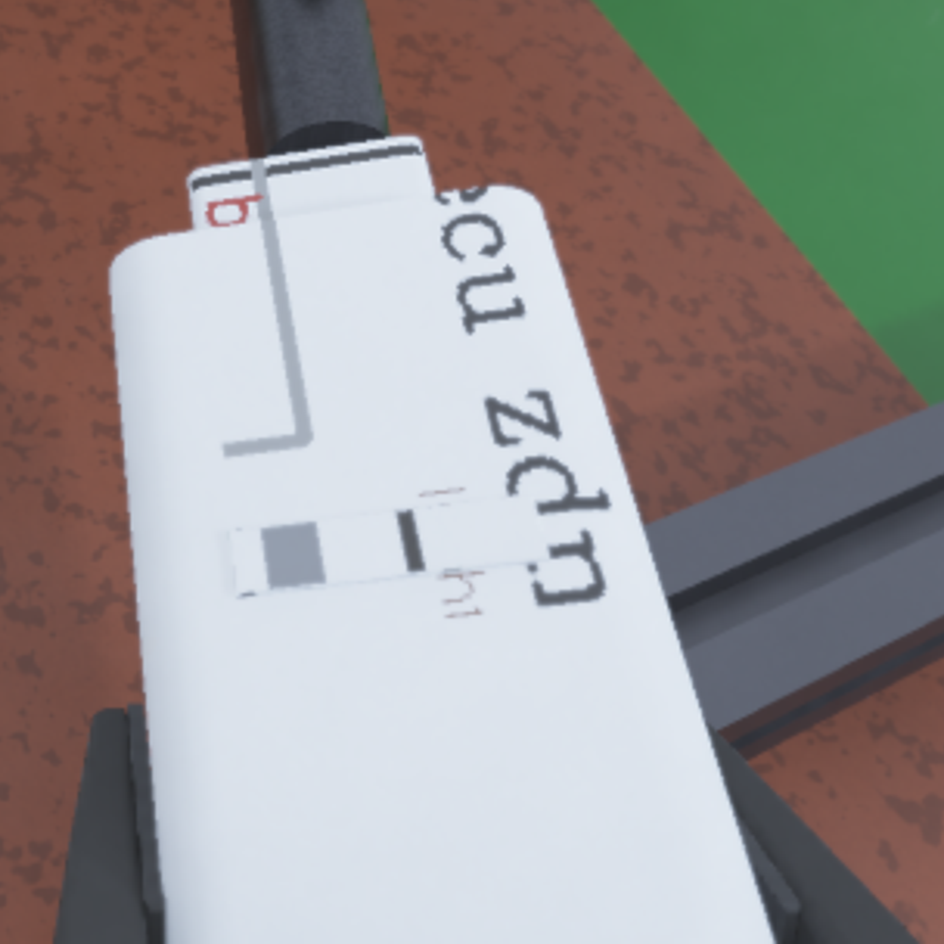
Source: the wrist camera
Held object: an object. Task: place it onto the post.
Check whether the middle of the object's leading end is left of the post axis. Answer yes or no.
yes

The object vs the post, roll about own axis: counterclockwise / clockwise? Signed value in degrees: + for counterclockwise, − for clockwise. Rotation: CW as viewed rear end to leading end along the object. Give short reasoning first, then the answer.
Across its leading end, its midline runs from (204, 263) to (420, 230)
Matched to the post, that would run from (203, 251) to (419, 243)
So it's rolled about 11° counterclockwise
Answer: 11

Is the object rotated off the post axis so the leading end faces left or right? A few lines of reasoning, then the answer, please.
Leading end at (311, 247)
50 mm back along its center line: (425, 841)
If it were straight, that would be at (395, 846)
The difference has a component of 30.4 px right
At about 15.1 px/mm, that's 30.4 / 15.1 = 2.0 mm
Its rear end leans asin(2.0 / 50) = 2° that way, so its leading end points left
Answer: left

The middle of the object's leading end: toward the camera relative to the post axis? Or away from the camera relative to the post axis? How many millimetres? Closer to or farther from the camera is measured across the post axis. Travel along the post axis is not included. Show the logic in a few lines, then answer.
Leading end at (311, 247), post at (322, 189)
Gap along the axis ≈ 9.7 mm
Pushed straight on, it lands at (299, 161)
Its miss has a component of 31.0 px toward the camera
Scale that way ≈ 6.51 px/mm
Offset = 31.0 / 6.51 = 4.8 mm
Answer: toward, 4.8 mm

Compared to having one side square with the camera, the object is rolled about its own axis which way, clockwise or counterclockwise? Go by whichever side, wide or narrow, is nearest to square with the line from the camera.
clockwise

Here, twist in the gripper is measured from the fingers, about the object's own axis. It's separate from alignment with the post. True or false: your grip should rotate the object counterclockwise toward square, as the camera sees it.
False

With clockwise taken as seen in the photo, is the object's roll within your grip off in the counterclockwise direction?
Yes
